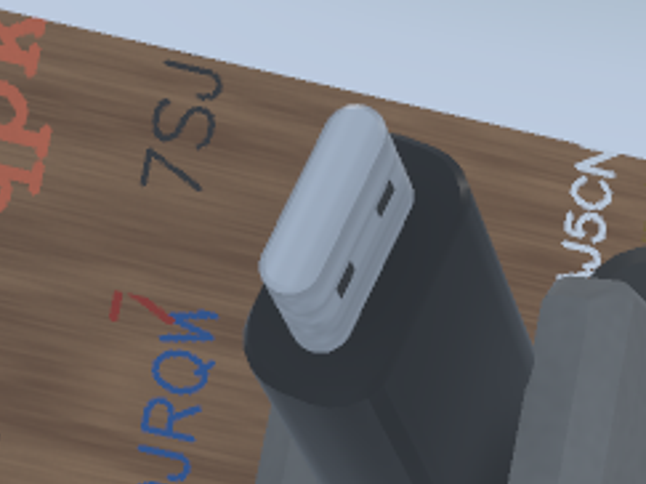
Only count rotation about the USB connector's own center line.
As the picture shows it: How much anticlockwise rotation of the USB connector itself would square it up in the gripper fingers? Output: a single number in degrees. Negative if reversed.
15
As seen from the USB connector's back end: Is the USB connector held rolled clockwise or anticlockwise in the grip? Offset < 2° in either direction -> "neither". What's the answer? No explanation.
anticlockwise
